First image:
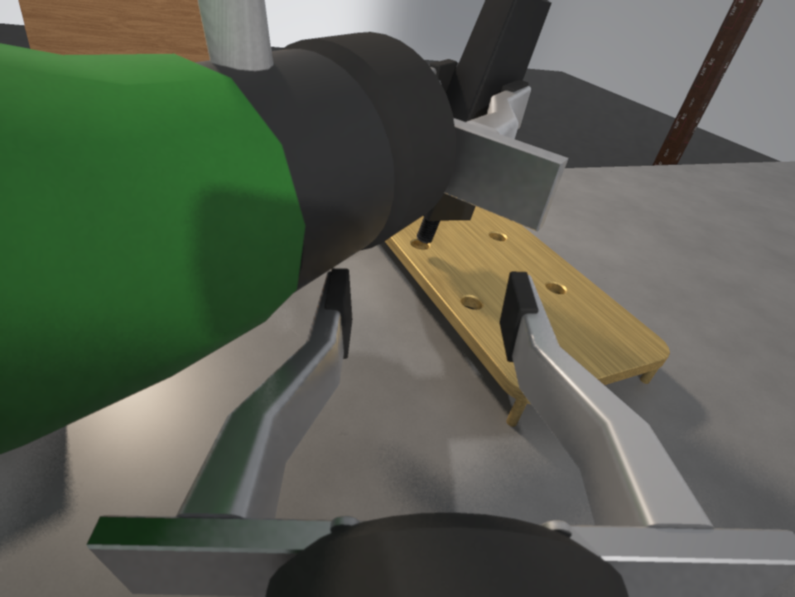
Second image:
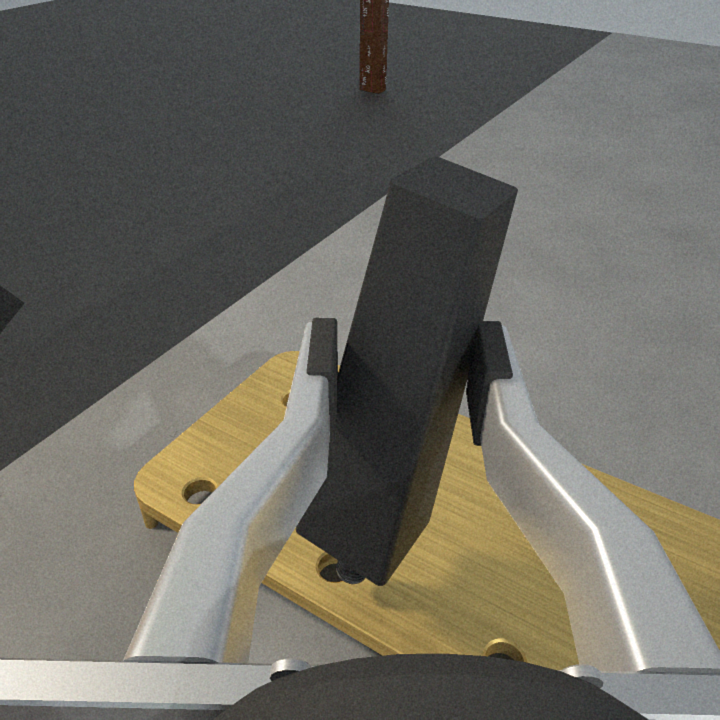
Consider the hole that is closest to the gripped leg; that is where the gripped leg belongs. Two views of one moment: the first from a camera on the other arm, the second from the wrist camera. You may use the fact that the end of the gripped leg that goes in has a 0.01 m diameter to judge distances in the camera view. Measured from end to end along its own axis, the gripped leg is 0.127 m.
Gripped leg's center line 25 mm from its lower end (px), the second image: [365, 520]
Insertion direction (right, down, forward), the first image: [-0.16, 0.79, 0.59]

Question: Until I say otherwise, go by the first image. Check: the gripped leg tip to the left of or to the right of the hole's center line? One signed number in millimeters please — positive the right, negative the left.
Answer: 2
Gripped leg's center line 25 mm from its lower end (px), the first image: [438, 201]
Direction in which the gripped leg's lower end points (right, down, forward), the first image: [-0.28, 0.71, 0.64]

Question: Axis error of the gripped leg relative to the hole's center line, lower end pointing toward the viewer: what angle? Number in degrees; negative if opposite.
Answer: -4

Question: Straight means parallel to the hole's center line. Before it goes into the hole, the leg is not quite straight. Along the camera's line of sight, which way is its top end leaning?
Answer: Toward the camera
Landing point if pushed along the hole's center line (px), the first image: [421, 252]
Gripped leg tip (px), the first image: [424, 238]
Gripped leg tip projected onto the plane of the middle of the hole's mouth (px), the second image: [351, 588]
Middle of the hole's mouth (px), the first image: [420, 244]

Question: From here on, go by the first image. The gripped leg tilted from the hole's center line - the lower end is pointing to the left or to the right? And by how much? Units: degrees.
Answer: 8 deg left

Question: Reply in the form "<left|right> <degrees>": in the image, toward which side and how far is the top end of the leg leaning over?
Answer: right 8
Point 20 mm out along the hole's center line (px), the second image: [334, 526]
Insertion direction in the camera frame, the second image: [-0.01, 0.78, 0.62]

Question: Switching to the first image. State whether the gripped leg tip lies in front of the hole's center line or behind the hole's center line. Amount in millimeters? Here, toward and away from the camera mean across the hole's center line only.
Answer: 10 mm in front

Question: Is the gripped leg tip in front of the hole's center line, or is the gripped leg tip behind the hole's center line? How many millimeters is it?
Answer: 10 mm in front
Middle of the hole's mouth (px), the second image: [335, 565]
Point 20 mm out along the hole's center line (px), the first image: [426, 214]
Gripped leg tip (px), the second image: [351, 570]
